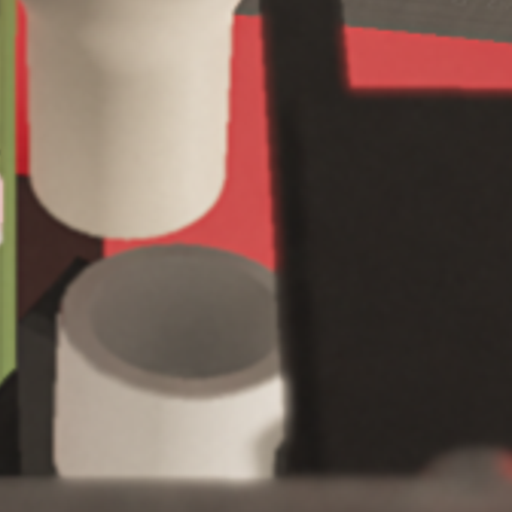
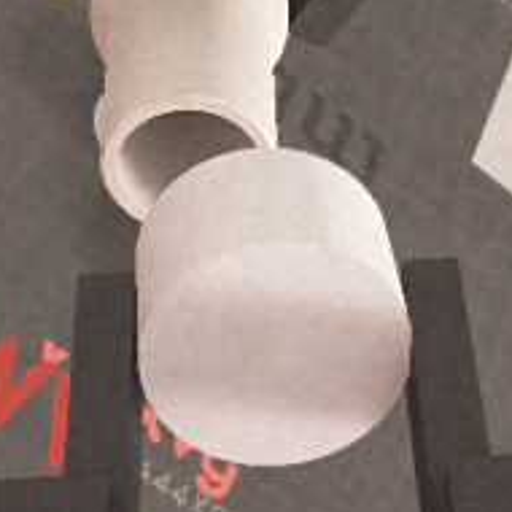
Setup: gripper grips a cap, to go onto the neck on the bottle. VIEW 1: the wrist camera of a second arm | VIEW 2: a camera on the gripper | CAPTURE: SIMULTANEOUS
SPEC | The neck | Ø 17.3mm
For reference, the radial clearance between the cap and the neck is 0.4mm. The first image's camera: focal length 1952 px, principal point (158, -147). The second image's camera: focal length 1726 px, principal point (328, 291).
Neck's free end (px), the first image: (127, 172)
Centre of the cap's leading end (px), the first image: (185, 314)
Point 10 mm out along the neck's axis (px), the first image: (126, 252)
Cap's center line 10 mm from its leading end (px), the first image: (179, 401)
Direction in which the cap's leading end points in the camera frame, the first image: [0.06, -0.91, -0.40]
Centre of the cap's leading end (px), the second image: (262, 257)
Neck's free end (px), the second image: (189, 168)
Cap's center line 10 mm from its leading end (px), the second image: (271, 318)
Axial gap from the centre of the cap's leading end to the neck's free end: 13.9 mm
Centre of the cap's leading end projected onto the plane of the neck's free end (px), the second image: (258, 161)
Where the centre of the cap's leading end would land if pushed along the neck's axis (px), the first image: (189, 203)

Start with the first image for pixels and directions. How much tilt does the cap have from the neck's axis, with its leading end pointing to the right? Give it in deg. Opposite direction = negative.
2

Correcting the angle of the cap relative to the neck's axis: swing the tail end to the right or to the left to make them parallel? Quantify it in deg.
2° right

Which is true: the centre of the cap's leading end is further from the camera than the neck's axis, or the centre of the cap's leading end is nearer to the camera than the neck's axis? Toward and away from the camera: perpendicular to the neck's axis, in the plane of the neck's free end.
Nearer

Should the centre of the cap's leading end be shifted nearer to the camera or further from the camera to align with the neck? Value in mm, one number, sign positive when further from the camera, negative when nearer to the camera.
3.8

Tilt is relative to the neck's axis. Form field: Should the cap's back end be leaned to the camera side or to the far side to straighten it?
The back end should be leaned 10° to the far side.

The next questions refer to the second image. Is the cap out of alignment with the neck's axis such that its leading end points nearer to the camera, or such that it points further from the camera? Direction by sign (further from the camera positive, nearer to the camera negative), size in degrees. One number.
10

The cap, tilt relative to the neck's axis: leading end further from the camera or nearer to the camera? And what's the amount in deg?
10° further
